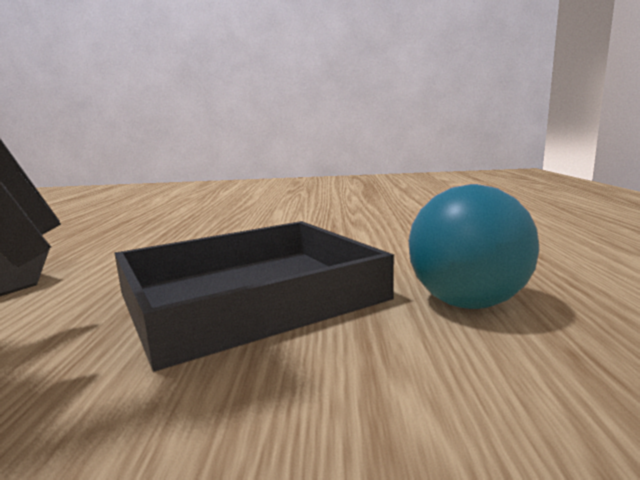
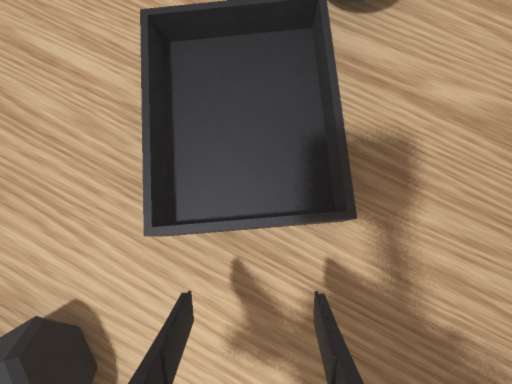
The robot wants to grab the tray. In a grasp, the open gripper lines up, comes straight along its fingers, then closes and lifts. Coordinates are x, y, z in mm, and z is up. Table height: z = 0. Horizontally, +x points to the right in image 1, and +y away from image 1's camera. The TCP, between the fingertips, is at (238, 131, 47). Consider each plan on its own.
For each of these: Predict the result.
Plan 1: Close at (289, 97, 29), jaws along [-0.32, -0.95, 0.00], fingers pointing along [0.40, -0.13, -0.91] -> The fingers miss it, and close on air.
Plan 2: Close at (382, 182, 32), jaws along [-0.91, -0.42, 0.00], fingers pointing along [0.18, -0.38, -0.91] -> The fingers miss it, and close on air.
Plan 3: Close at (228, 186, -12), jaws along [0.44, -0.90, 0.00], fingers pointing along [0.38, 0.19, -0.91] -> A finger hits the table on the way in.
